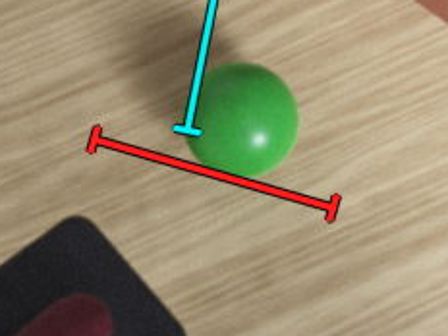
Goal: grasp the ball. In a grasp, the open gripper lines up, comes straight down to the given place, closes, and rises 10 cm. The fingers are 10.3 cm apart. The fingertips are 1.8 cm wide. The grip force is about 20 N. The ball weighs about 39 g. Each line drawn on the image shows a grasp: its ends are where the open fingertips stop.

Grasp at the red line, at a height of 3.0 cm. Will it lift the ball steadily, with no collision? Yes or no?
No
